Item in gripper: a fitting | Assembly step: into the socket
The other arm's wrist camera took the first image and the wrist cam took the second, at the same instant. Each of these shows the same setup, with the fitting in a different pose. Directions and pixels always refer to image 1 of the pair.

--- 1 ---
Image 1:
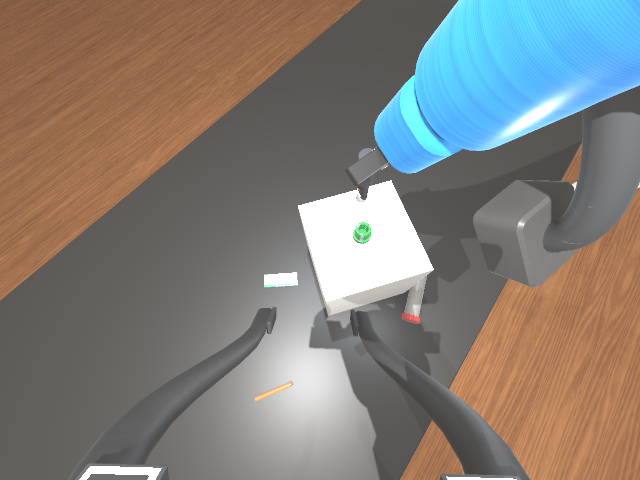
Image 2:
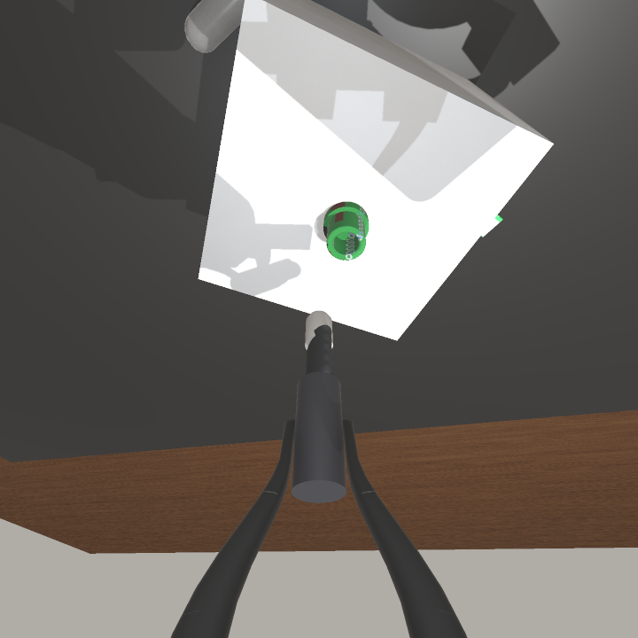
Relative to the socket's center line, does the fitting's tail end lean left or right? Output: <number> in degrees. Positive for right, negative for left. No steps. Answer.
-0.6
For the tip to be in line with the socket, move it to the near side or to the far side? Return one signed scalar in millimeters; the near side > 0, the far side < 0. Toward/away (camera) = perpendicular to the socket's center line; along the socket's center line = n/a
21
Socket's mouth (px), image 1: [363, 228]
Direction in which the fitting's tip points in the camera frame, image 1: [0.07, 0.34, 0.94]

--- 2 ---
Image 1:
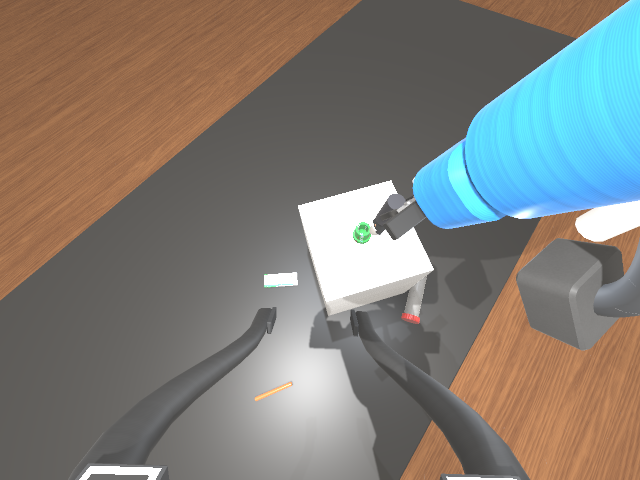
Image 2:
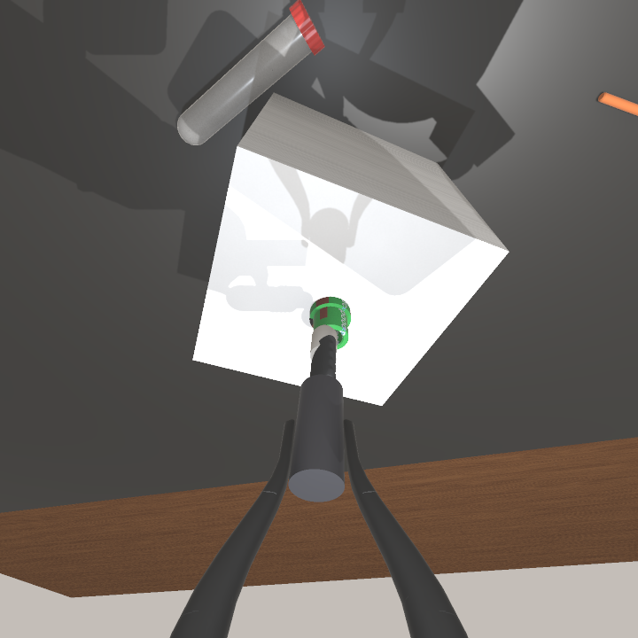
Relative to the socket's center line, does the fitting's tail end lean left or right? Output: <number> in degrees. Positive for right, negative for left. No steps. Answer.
7.5
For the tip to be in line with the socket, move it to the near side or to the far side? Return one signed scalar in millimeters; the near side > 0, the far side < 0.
-4
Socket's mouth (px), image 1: [363, 228]
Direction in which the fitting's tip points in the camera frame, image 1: [-0.06, 0.31, 0.95]
